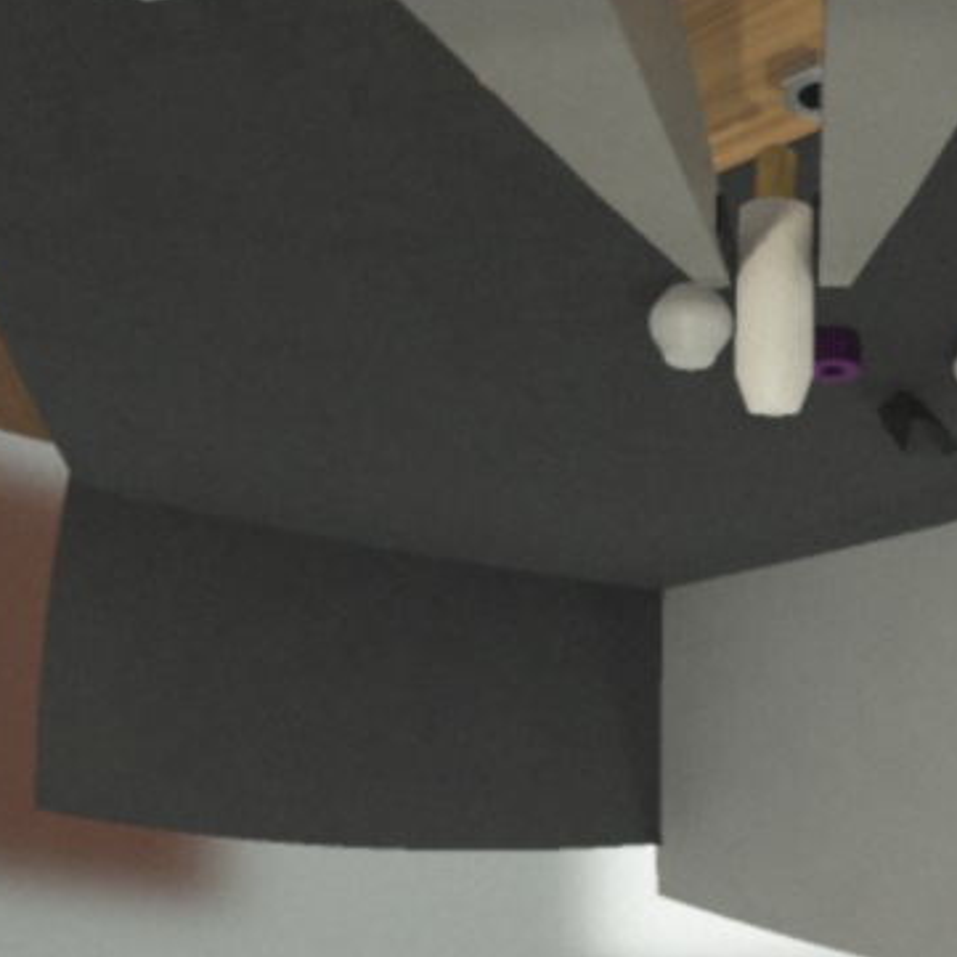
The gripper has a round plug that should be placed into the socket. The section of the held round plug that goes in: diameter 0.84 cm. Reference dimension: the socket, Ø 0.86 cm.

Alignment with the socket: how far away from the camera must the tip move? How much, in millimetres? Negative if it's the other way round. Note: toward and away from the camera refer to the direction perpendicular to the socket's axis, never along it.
-11.8
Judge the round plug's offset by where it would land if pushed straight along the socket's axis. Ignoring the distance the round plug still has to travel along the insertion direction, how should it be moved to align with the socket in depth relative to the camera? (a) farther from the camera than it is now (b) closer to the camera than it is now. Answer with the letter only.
b
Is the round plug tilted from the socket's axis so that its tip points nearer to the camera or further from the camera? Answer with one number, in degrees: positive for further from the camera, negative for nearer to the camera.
-11
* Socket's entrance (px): (818, 96)
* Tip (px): (777, 151)
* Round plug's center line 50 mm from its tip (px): (773, 386)
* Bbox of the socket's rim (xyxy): [797, 82, 840, 110]
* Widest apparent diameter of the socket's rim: 43 px
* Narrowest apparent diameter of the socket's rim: 28 px
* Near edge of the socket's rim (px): (818, 82)
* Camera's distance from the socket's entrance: 17.2 cm
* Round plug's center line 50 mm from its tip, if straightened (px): (775, 371)
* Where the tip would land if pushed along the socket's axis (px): (777, 134)
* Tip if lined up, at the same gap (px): (819, 113)
